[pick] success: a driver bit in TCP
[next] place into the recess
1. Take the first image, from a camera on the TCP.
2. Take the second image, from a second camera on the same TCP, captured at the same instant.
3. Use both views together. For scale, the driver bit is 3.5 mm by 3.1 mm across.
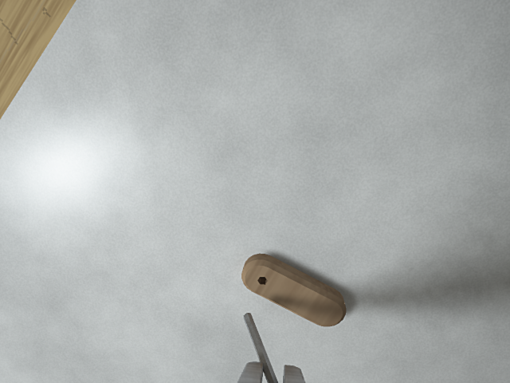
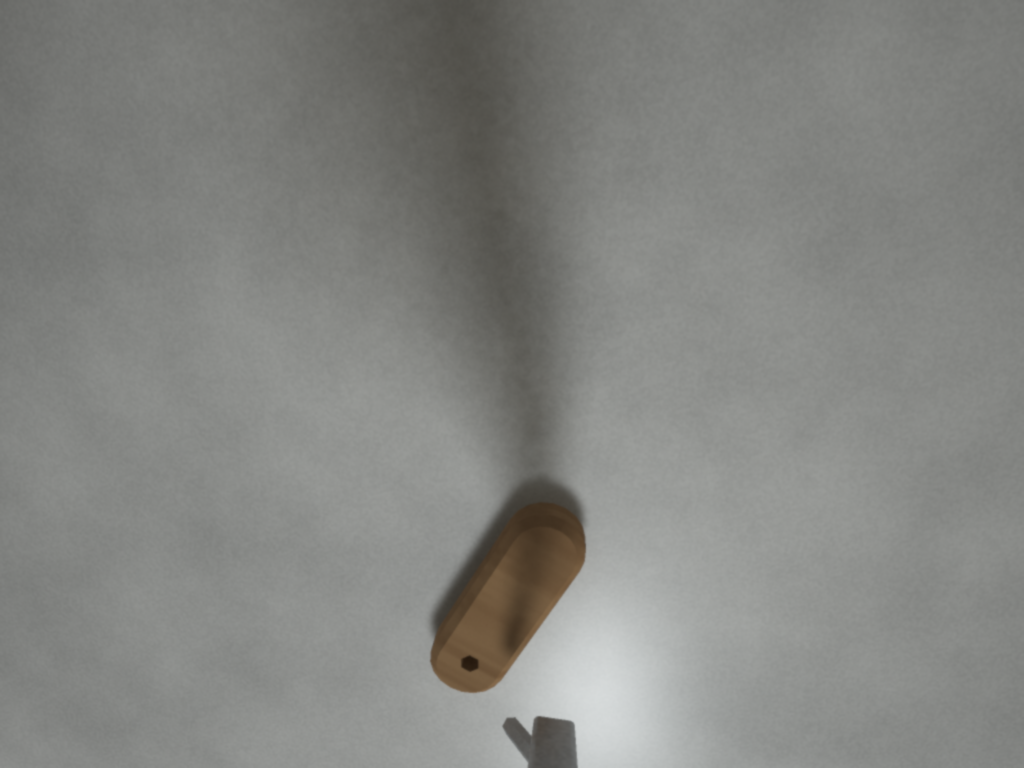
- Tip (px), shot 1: (246, 315)
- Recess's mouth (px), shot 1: (262, 280)
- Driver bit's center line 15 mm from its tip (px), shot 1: (260, 350)
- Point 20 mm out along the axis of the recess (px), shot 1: (257, 312)
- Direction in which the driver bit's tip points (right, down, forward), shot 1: [-0.35, -0.57, 0.74]
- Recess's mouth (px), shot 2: (469, 663)
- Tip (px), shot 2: (510, 725)
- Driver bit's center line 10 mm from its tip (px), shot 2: (525, 743)
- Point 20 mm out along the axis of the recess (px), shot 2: (453, 740)
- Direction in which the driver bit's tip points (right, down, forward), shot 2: [-0.27, 0.16, 0.95]
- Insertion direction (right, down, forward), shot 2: [0.09, -0.29, 0.95]
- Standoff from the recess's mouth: 9.7 mm
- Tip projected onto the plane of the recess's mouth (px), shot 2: (514, 689)
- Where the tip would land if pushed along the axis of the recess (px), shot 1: (249, 299)

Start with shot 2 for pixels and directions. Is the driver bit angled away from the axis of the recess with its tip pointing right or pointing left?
Left

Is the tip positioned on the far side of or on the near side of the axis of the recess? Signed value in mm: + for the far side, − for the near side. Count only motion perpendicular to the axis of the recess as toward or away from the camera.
4.5

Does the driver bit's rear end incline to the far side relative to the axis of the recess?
No

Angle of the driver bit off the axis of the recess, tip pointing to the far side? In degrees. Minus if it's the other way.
30

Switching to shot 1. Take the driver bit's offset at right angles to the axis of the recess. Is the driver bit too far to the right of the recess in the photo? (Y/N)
N

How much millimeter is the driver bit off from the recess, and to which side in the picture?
3.8 mm to the left
